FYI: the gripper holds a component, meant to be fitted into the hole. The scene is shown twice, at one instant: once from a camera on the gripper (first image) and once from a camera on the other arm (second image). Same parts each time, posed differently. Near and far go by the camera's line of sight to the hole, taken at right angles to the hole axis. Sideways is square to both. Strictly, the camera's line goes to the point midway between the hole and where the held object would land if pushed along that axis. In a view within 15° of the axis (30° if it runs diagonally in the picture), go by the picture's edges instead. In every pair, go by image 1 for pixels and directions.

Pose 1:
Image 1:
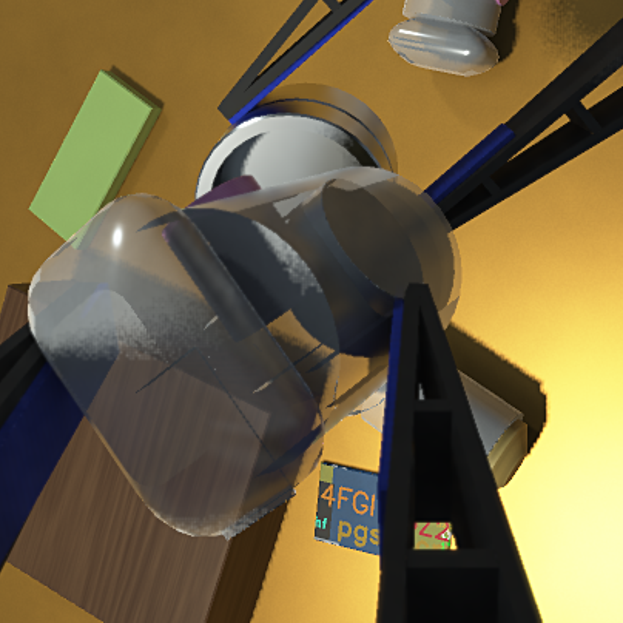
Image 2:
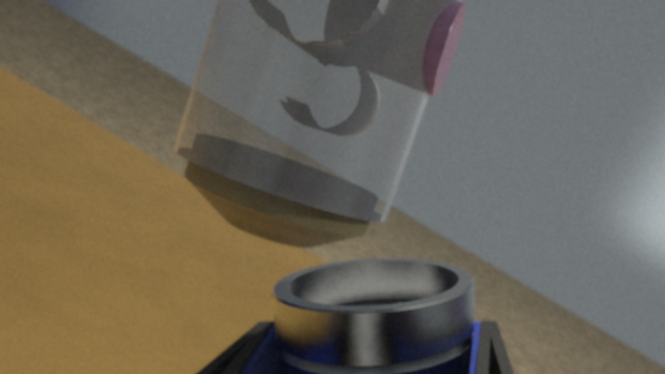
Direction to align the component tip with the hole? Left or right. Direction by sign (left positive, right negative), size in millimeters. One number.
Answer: 16.8
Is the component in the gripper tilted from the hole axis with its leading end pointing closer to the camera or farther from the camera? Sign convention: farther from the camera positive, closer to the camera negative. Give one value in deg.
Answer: 6
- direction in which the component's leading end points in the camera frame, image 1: [0.33, -0.15, 0.93]

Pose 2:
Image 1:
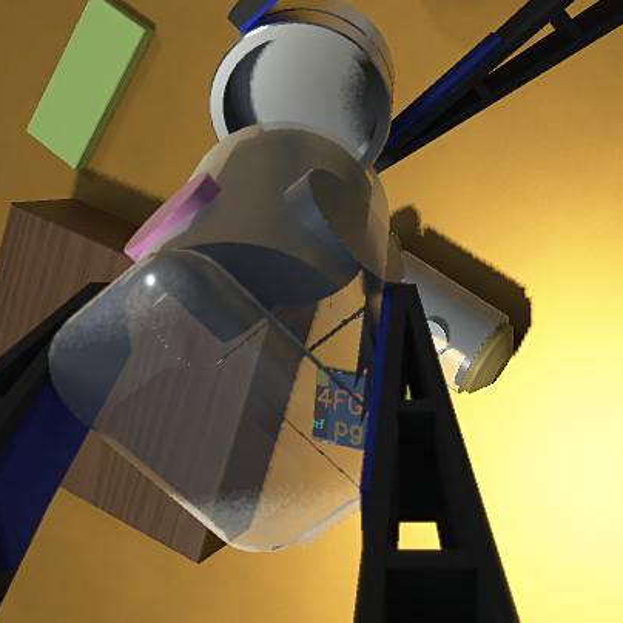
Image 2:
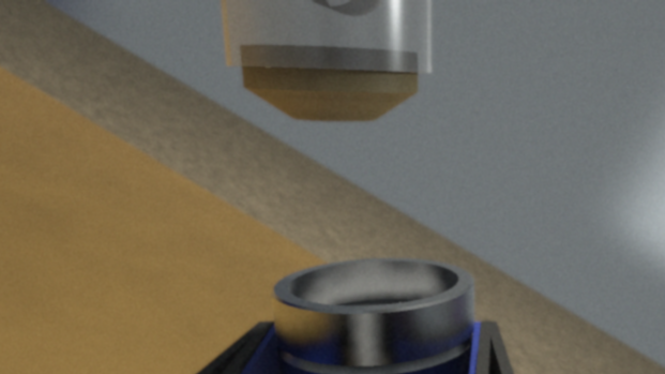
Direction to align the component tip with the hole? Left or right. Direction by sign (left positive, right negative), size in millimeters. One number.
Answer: 3.7
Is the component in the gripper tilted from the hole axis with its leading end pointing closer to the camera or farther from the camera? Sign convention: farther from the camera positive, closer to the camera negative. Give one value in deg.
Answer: 2
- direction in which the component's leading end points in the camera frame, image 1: [-0.01, -0.38, 0.92]

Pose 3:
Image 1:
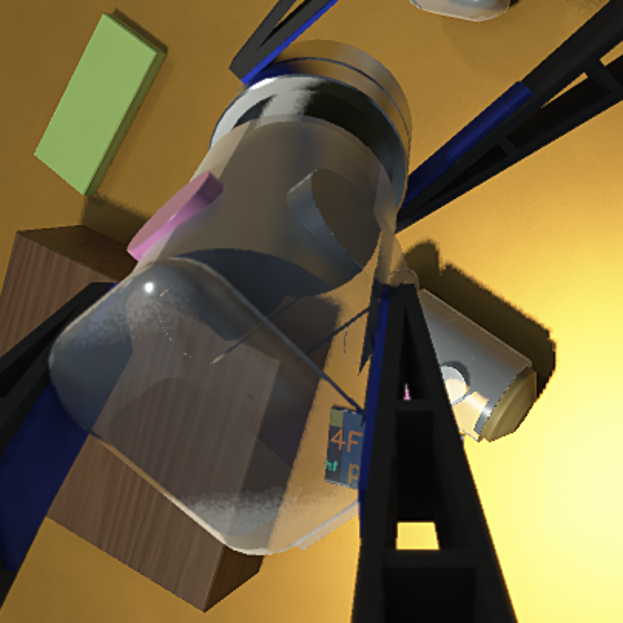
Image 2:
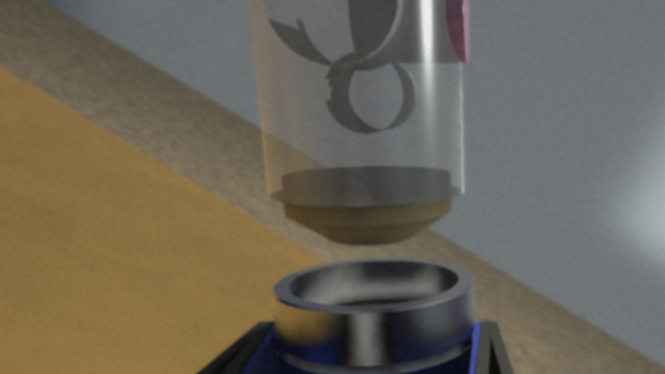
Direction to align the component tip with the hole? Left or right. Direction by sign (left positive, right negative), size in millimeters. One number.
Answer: 0.1
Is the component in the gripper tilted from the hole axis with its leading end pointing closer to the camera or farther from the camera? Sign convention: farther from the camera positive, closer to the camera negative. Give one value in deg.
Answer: 0
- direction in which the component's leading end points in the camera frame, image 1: [0.01, -0.42, 0.91]
